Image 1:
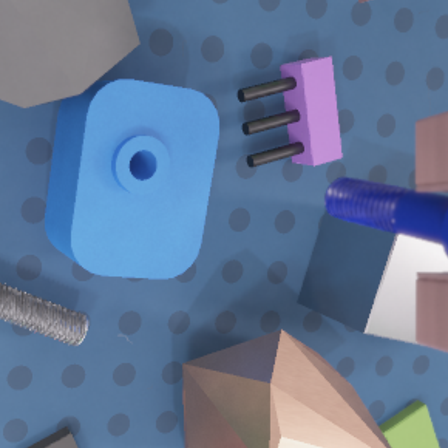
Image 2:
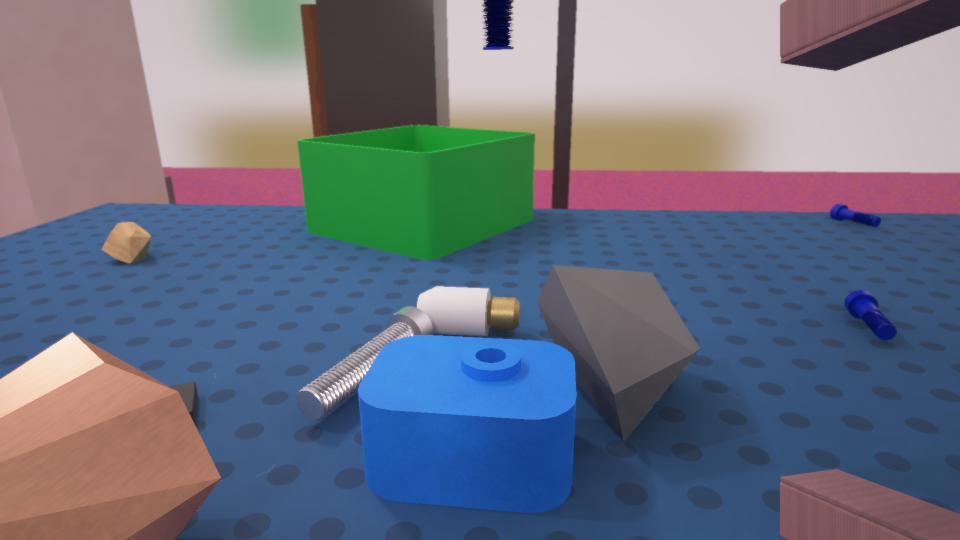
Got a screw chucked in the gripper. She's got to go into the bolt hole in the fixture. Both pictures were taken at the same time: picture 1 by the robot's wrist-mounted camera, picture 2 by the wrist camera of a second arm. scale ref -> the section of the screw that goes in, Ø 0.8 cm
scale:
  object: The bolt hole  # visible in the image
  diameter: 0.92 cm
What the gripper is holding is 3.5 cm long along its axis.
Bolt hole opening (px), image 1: [143, 165]
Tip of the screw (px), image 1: [340, 197]
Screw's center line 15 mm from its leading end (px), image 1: [402, 211]
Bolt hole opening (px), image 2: [490, 355]
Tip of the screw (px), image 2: [498, 49]
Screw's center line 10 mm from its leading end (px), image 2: [497, 4]
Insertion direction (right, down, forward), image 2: [0.01, 0.94, 0.33]
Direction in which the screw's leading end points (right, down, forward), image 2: [0.03, 0.94, 0.34]
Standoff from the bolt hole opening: 84.5 mm
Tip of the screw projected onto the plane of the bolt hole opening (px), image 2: [497, 359]
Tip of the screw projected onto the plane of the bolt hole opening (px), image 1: [151, 158]

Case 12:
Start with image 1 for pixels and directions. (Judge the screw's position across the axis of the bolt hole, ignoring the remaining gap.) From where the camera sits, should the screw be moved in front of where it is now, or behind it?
in front

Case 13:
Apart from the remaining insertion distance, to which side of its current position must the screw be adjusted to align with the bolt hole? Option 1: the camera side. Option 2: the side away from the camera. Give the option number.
1

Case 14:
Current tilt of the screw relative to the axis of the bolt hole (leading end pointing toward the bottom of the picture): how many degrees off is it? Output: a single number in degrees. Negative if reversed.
-1

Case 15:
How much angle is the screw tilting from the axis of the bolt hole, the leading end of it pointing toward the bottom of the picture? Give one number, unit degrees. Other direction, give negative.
-1

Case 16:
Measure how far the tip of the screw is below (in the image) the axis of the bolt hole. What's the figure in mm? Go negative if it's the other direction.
-2.4
